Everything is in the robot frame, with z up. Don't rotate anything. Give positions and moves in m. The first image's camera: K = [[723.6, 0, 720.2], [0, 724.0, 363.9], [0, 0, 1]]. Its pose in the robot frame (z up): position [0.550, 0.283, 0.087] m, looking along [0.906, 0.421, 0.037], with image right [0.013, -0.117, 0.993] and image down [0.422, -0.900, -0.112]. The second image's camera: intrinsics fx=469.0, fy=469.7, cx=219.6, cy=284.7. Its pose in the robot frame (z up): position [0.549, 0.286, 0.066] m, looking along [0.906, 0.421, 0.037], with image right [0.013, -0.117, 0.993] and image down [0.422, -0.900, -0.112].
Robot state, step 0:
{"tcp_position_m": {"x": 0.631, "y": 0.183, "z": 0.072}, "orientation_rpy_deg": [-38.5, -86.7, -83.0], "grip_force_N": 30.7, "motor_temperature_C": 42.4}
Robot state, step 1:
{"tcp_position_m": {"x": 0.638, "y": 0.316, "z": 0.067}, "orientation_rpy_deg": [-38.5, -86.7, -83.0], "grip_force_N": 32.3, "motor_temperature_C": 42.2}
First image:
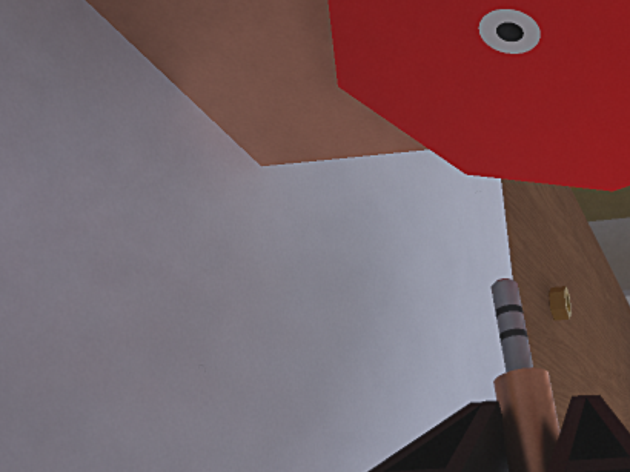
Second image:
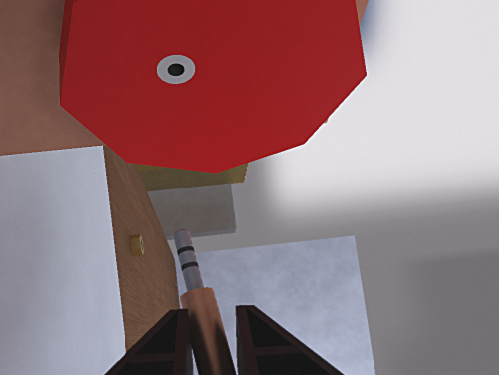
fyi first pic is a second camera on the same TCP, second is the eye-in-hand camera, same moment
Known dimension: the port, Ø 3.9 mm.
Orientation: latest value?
[-38.5, -86.7, -83.0]
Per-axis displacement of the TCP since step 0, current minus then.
{"x": 0.007, "y": 0.133, "z": -0.005}
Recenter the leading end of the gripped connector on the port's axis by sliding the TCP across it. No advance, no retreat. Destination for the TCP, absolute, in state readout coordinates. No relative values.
{"x": 0.635, "y": 0.316, "z": 0.070}
